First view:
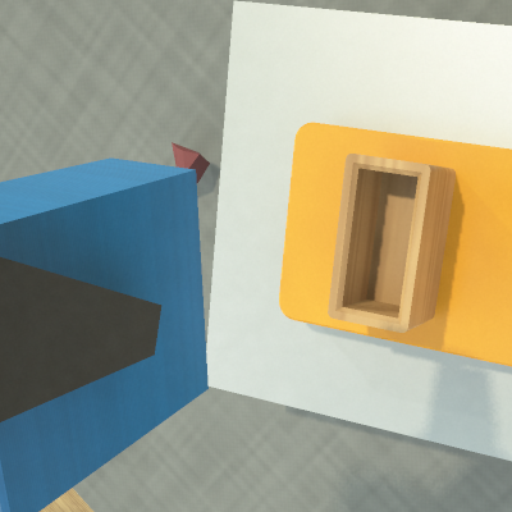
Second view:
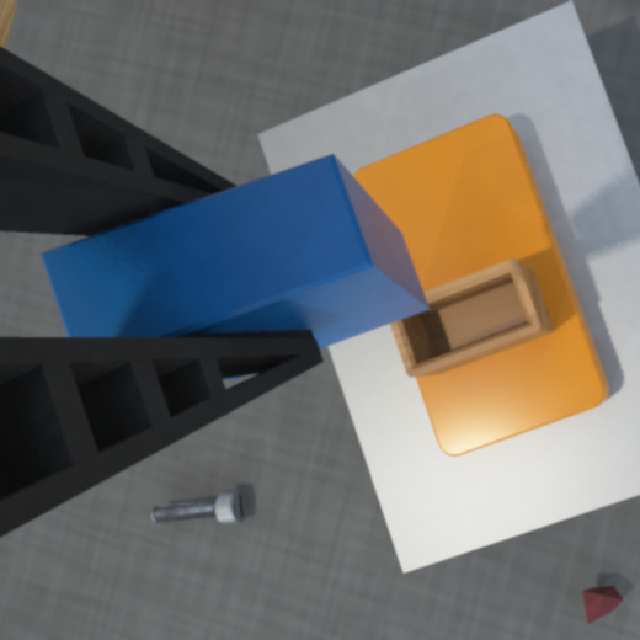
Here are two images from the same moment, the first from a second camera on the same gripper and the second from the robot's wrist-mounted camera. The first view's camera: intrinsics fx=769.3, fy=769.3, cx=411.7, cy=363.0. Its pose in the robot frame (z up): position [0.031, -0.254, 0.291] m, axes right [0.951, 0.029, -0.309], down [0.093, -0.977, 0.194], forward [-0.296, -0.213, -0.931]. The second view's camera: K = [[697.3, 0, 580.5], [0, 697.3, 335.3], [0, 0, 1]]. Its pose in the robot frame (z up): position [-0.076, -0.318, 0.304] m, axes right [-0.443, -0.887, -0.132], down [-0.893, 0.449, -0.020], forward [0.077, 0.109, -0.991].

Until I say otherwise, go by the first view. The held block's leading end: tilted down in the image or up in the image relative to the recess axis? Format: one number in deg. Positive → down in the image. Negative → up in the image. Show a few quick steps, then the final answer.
Leading end at (164, 277)
10 mm back along its center line: (121, 297)
If it were straight, that would be at (121, 283)
The difference has a component of 13.3 px down in the image
At about 7.1 px/mm, that's 13.3 / 7.1 = 1.9 mm
Its rear end leans asin(1.9 / 10) = 11° that way, so its leading end points up in the image
Answer: -11

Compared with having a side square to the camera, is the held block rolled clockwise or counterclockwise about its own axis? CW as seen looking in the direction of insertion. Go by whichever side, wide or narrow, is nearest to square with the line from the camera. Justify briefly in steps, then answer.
Across its leading end, its midline runs from (155, 167) to (171, 375)
Square to the camera, that would run from (110, 175) to (214, 373)
So it's rolled about 29° clockwise
Answer: clockwise

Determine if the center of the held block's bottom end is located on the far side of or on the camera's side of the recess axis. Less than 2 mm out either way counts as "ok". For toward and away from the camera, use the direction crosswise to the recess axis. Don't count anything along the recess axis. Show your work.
The first view: leading end at (164, 277), recess at (377, 244)
The second view: leading end at (320, 305), recess at (461, 318)
Let g be the gap along the axis, d the offset away from the first view's camera, and s the offset downward in the first view
s ≈ 0.5 mm
In the first view it looks 33.2 mm out along the axis: 0.35 g + 0.93 d = 33.2
In the second view it looks 24.2 mm out along the axis: 0.3 g - 0.68 d - 0.67 s = 24.2
Solving: g = 87.8 mm, d = 2.7 mm
Answer: far side

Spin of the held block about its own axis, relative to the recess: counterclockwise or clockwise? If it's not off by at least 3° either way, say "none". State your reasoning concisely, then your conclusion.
Across its leading end, its midline runs from (155, 167) to (171, 375)
Matched to the recess, that would run from (157, 167) to (170, 375)
So it's rolled about 1° counterclockwise
Answer: none
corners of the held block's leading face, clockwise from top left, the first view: (117, 161), (194, 172), (207, 383), (137, 367)
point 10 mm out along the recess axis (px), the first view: (362, 246)
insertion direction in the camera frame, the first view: [0.31, -0.19, 0.93]
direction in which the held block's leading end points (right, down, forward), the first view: [0.33, -0.38, 0.86]
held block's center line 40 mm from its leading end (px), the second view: (212, 261)
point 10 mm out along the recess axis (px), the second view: (451, 316)
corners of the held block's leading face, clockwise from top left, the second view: (214, 303), (400, 237), (426, 307), (239, 375)
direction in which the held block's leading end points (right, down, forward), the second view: [-0.05, 0.09, 0.99]
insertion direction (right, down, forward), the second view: [0.13, 0.02, 0.99]
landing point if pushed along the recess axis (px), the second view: (467, 323)
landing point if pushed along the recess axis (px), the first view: (368, 247)
